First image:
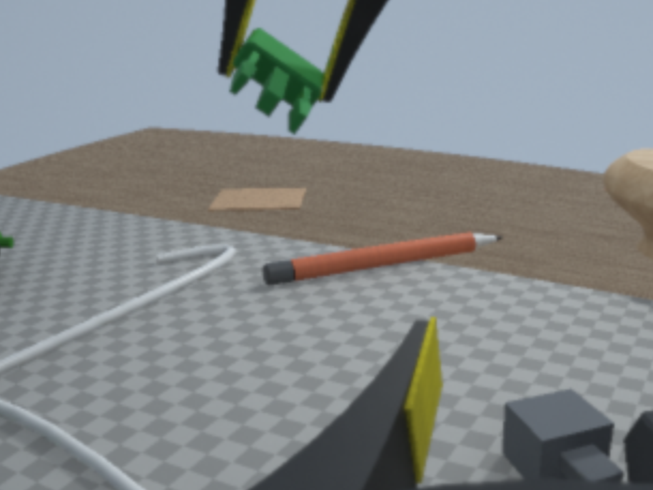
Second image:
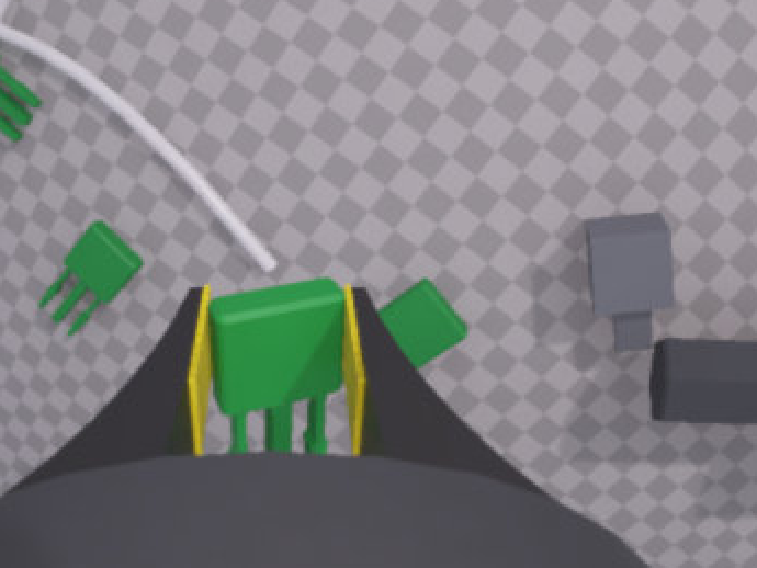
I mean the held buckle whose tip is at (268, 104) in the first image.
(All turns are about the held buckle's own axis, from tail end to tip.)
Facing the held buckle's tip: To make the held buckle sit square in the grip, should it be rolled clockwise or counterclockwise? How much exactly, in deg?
Counterclockwise, 20 degrees

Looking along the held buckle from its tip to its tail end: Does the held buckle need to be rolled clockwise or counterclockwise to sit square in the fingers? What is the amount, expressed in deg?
Counterclockwise, 20 degrees

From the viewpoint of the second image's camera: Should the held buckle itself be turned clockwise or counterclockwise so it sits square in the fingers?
Clockwise

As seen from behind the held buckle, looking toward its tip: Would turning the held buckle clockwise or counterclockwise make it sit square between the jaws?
Clockwise
